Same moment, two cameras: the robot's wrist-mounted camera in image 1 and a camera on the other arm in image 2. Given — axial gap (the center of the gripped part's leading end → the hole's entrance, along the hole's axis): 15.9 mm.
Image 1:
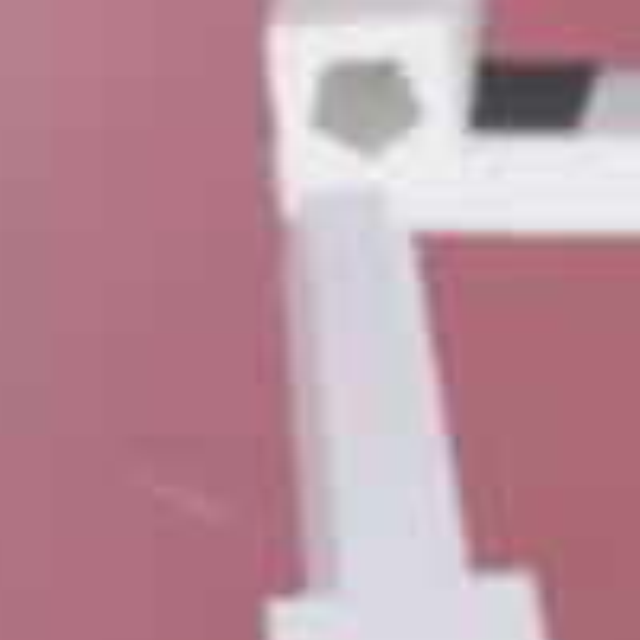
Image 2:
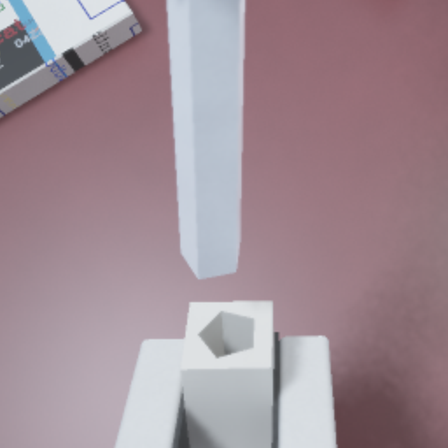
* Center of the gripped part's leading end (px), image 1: (346, 234)
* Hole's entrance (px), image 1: (365, 105)
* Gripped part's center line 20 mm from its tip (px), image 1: (364, 377)
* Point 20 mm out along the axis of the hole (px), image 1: (338, 246)
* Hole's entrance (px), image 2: (228, 333)
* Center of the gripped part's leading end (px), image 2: (212, 256)
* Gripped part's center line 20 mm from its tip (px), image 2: (211, 158)
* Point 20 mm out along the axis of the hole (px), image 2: (221, 234)
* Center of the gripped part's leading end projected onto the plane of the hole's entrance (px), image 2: (219, 333)
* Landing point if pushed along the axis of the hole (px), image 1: (367, 123)
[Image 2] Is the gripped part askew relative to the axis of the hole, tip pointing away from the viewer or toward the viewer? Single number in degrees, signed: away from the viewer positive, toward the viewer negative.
9
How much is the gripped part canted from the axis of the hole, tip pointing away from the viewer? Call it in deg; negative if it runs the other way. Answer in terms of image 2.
9
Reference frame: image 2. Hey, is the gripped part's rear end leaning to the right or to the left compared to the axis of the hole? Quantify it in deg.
2° right
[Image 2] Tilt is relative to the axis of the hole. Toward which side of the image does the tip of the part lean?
Left
